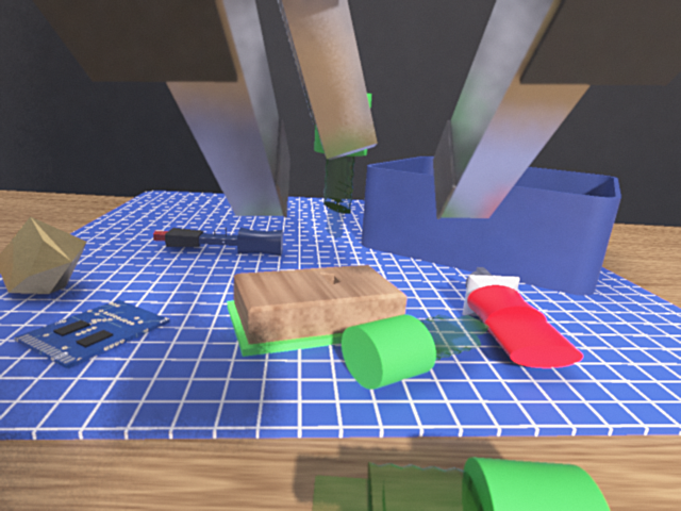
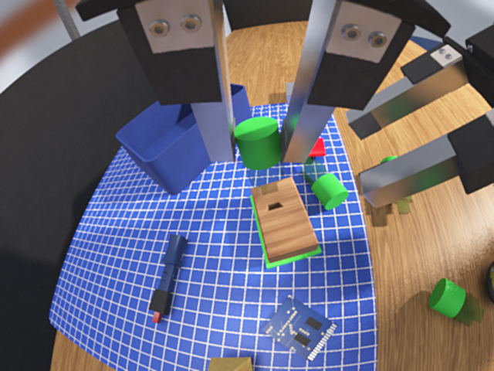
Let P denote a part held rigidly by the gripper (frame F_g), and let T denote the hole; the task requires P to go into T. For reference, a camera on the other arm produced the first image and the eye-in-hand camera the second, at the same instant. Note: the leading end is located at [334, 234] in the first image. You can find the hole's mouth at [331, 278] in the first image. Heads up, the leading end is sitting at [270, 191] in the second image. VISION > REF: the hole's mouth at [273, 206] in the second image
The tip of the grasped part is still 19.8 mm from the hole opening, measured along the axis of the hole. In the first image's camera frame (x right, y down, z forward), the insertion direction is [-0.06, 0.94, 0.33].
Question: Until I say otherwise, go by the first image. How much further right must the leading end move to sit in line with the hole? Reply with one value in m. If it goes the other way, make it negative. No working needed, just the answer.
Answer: -0.0001
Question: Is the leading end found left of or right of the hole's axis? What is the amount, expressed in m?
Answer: Right, 0.0001 m
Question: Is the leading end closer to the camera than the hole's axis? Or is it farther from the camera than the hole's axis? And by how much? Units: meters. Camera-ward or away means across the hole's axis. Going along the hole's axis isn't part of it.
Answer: Farther, 0.0004 m
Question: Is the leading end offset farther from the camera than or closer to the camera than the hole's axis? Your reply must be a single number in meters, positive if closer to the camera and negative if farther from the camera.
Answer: -0.0004
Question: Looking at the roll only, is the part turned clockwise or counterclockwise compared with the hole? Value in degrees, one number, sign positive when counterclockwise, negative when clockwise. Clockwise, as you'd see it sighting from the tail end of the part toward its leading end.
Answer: 0
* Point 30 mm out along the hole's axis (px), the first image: [336, 211]
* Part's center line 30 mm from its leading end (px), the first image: [339, 163]
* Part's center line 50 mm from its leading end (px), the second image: [257, 138]
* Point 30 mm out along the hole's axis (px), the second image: [268, 182]
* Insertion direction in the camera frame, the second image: [0.22, 0.61, 0.76]
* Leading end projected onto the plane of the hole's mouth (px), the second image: [273, 205]
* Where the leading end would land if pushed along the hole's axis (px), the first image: [332, 277]
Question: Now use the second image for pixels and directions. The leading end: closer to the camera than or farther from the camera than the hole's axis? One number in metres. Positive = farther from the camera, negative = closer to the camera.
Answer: 0.0002
